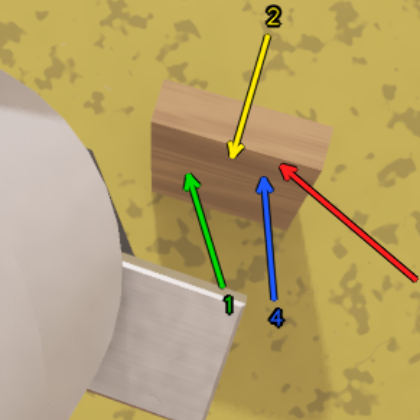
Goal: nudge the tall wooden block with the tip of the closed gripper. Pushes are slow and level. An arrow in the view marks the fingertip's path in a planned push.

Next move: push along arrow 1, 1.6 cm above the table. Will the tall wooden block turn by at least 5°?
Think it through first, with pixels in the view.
The push goes from [222, 286] to [188, 176].
In the view, it goes mostly up.
The center of mass is at [231, 163]. Projected to the push's height, it's at [226, 183].
The push's line passes left of the center of mass.
Pushing up, left of the center of mass, turns it clockwise.
Answer: Yes
